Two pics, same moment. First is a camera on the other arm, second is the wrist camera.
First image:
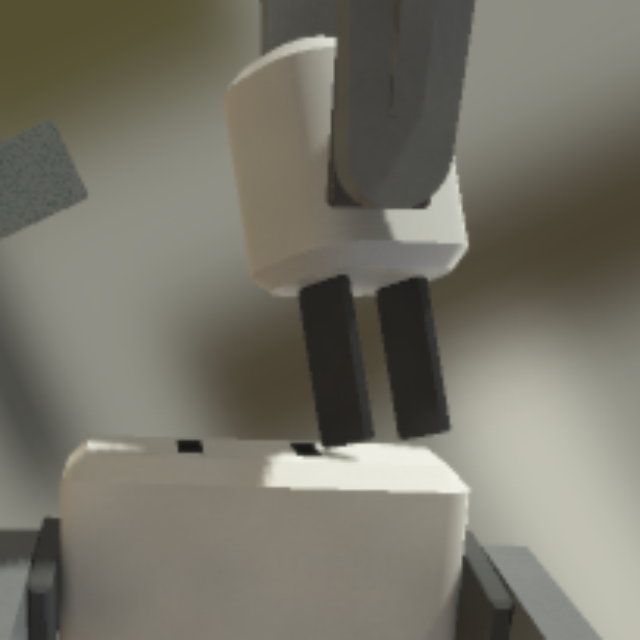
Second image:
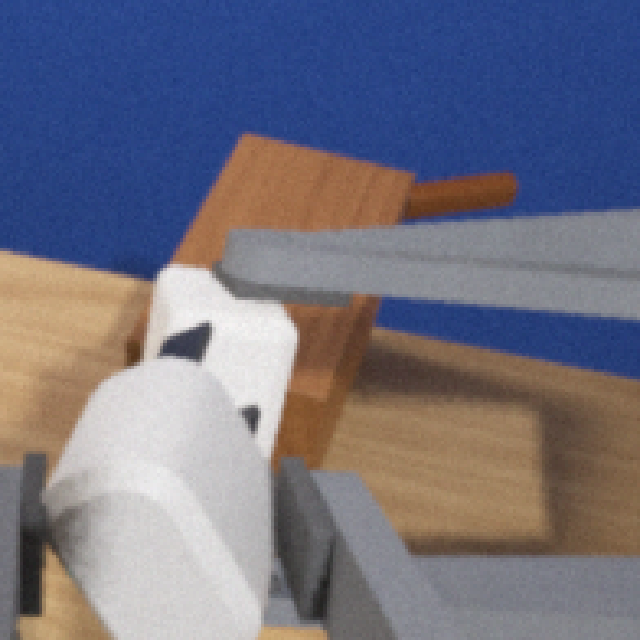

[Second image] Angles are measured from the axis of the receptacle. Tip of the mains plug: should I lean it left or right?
Left.

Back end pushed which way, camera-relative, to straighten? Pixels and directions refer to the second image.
Toward the camera.

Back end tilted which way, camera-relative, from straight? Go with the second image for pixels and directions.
Away from the camera.

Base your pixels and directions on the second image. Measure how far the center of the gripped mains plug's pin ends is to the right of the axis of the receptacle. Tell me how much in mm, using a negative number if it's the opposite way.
+5.4

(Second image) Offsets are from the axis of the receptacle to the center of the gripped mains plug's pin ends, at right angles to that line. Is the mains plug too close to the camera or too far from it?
Too close

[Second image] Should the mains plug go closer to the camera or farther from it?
Farther

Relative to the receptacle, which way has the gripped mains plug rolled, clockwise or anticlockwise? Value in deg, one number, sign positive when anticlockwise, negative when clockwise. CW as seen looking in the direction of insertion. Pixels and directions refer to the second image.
+39

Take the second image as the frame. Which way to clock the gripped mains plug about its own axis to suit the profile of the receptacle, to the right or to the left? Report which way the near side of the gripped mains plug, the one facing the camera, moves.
right

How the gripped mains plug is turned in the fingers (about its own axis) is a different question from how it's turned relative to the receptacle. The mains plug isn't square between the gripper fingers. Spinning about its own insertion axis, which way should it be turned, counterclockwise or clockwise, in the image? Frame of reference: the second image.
clockwise

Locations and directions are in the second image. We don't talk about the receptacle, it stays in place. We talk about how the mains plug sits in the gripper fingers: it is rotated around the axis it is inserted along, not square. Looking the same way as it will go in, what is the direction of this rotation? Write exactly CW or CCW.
CCW

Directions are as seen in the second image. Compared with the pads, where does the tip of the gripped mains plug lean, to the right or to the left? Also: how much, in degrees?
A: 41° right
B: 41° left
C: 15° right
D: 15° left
C
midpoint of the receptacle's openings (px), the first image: (247, 448)
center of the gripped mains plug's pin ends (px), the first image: (387, 440)
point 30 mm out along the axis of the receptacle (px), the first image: (262, 164)
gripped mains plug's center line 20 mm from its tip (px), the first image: (359, 262)
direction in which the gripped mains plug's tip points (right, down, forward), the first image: [0.15, 0.99, -0.04]
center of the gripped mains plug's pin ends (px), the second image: (213, 373)
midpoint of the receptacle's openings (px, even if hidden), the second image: (200, 480)
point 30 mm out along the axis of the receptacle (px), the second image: (232, 604)
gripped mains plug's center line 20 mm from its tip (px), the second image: (185, 459)
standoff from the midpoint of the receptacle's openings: 1.1 mm
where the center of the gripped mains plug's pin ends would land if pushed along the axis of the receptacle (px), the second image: (212, 370)
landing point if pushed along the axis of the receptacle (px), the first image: (386, 450)
